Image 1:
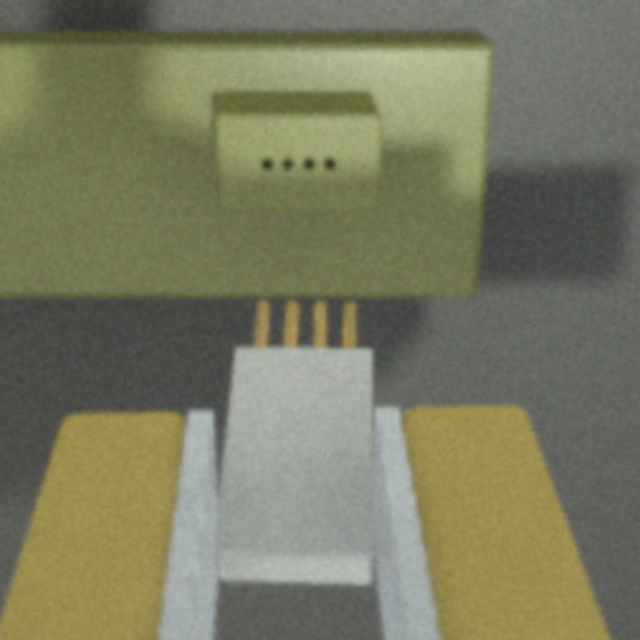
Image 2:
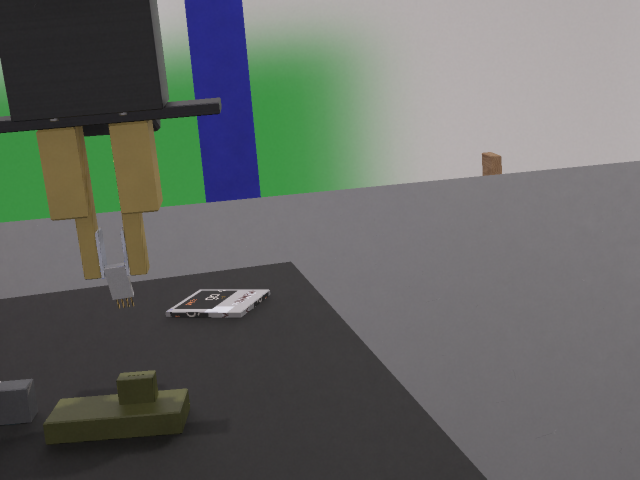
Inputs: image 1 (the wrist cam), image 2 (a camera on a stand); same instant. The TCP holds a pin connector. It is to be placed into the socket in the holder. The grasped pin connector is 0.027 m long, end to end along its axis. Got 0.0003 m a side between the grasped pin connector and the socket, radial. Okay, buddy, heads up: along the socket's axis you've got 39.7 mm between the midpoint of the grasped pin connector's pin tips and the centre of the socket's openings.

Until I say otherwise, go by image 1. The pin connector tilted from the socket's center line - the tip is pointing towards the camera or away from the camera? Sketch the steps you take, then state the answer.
If it were straight, the pin connector would be seen about 22° from end-on
It's seen about 43° from end-on
Its tail end leans 43 - 22 = 21° away from the camera, so its tip points towards the camera
Answer: towards

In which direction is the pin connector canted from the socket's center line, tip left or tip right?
right

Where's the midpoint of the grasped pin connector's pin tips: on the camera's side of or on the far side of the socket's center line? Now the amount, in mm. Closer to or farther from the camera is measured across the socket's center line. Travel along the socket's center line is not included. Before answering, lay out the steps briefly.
Image 1: tip at [306, 305], socket at [298, 164]
Image 2: tip at [126, 307], socket at [136, 375]
Let g be the gap along the axis, d the offset away from image 1's camera, and s the offset to the right in image 1
s ≈ -0.1 mm
In image 1 it looks 12.5 mm out along the axis: 0.26 g + 0.97 d = 12.5
In image 2 it looks 36.9 mm out along the axis: 0.95 g - 0.32 d - 0.04 s = 36.9
Solving: g = 39.6 mm, d = 2.3 mm
Answer: far side, 2.3 mm

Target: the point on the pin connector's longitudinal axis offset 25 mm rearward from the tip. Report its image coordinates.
[295, 542]

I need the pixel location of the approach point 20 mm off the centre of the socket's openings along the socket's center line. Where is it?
[302, 214]

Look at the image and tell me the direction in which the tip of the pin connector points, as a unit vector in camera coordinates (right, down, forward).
[0.06, -0.66, 0.75]

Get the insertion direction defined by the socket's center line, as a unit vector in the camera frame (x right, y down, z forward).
[0.01, -0.35, 0.94]

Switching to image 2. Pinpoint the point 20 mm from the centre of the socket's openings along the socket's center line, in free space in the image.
[131, 340]

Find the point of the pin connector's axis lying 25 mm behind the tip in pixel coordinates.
[115, 269]

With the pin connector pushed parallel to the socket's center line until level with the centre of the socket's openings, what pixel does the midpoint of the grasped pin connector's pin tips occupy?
[135, 376]

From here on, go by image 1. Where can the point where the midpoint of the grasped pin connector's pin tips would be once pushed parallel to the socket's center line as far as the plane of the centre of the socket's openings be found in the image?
[298, 182]

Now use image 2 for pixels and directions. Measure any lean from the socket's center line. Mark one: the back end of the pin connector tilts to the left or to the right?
left
